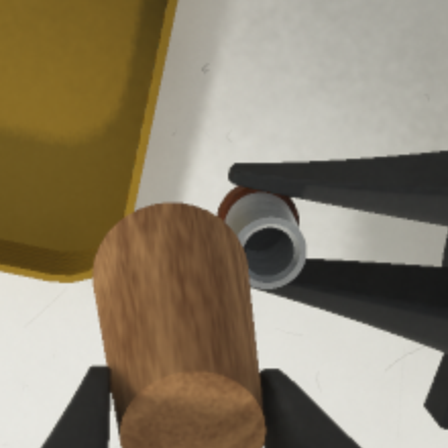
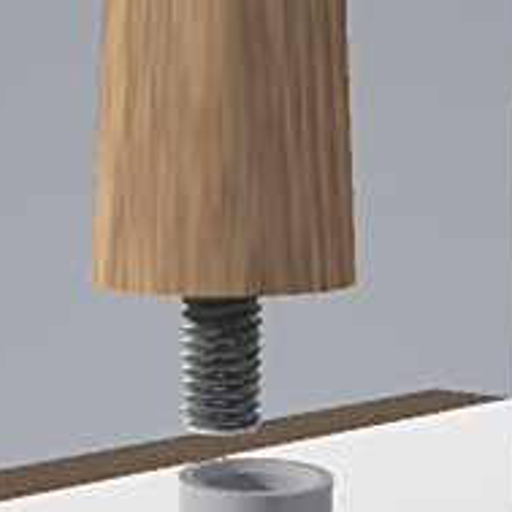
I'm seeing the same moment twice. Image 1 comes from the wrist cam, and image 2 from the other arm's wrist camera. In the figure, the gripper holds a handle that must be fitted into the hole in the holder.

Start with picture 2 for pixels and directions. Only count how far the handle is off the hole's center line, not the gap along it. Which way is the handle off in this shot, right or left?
It's off to the left.

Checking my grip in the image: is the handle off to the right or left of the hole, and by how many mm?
Left, 4 mm

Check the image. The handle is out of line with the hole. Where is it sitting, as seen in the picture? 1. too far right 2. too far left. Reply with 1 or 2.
2

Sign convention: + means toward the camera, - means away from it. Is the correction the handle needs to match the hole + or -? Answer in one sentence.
The correction is +.

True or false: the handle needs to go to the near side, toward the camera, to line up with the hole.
True

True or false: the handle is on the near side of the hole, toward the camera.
False
